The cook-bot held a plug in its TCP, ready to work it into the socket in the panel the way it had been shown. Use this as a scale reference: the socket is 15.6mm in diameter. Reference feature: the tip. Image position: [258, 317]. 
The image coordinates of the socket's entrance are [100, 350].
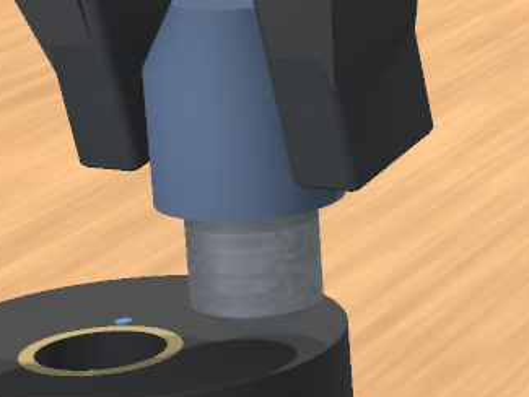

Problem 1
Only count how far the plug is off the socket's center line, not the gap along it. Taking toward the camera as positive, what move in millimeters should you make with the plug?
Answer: -4.6 mm

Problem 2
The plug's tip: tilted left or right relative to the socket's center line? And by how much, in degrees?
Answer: 1 deg left

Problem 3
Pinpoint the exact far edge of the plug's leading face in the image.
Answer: [255, 304]

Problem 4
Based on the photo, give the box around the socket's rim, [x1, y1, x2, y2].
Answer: [33, 330, 167, 371]

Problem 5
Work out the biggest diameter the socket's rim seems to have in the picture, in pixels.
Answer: 134

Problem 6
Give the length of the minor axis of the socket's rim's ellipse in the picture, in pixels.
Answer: 38

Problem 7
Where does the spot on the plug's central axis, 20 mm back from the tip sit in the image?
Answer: [245, 143]

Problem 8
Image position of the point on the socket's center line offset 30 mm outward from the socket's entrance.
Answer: [72, 91]

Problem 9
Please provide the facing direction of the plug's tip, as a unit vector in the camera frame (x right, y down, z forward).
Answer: [0.08, 0.92, 0.38]

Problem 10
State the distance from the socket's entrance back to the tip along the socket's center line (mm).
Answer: 3.4

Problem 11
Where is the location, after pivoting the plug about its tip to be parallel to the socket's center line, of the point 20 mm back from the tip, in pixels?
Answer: [243, 143]

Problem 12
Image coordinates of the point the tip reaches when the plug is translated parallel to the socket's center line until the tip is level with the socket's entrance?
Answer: [260, 346]
